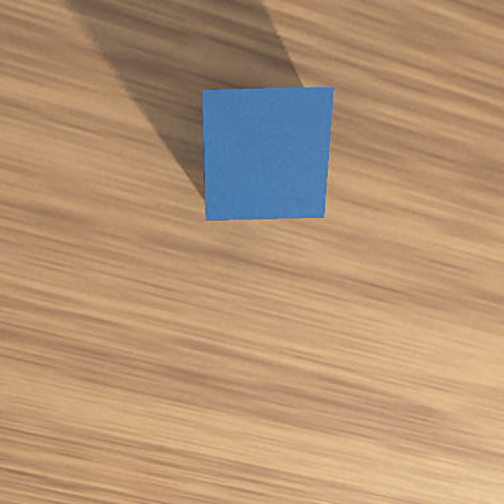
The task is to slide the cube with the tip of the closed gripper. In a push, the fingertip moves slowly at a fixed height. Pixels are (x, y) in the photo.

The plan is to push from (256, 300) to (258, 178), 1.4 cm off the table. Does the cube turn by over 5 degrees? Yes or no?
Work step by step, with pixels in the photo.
In the photo, it goes mostly up.
The center of mass is at (259, 152).
The push's line passes through the center of mass.
Pushing up, through the center of mass, slides it with almost no turn.
Answer: No
